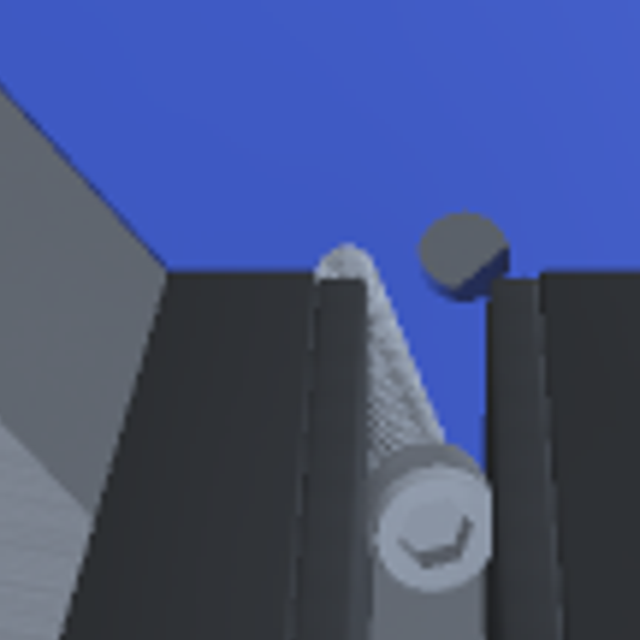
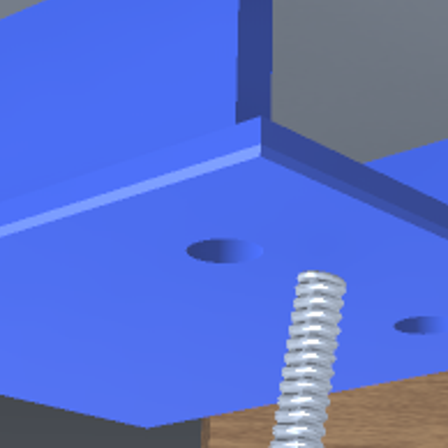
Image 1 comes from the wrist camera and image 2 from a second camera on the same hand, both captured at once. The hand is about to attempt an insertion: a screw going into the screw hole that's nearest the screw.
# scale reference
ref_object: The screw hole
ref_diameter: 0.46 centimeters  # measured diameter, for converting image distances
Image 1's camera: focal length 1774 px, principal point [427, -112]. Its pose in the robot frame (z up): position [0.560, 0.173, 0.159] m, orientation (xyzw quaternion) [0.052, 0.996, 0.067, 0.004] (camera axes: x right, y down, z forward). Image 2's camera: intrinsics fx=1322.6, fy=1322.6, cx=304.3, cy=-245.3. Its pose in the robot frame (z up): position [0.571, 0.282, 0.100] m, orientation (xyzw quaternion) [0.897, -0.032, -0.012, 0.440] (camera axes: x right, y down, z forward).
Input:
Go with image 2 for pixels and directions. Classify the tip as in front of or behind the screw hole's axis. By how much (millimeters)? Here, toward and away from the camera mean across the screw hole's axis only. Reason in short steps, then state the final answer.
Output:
Image 2: tip at [322, 278], screw hole at [224, 251]
Image 1: tip at [345, 274], screw hole at [463, 256]
Let g be the gap along the axis, d the offset away from image 2's camera, and s the offset to the right in image 2
s ≈ 5.7 mm
In image 2 it looks 1.4 mm out along the axis: 0.96 g + 0.3 d - 0.01 s = 1.4
In image 1 it looks 0.5 mm out along the axis: 0.33 g - 0.94 d - 0.04 s = 0.5
Solving: g = 1.6 mm, d = -0.2 mm
Answer: 0.2 mm in front

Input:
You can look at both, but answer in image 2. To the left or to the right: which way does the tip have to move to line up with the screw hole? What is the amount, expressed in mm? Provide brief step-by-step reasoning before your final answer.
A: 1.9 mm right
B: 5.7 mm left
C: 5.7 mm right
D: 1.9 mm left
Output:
Tip at [322, 278], screw hole at [224, 251]
Gap along the axis ≈ 1.6 mm
Pushed straight in, it lands at [321, 250]
Its miss has a component of 96.9 px to the right
Scale that way ≈ 16.91 px/mm
Offset = 96.9 / 16.91 = 5.7 mm
Answer: B

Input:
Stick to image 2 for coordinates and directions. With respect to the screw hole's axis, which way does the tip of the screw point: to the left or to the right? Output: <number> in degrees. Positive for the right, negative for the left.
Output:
+10
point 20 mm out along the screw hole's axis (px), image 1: [474, 437]
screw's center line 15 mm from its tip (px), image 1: [392, 409]
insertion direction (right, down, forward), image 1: [0.00, -0.13, 0.99]
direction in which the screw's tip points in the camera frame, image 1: [-0.17, -0.15, 0.97]
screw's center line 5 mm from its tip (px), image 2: [308, 368]
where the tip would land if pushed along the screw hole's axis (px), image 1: [346, 262]
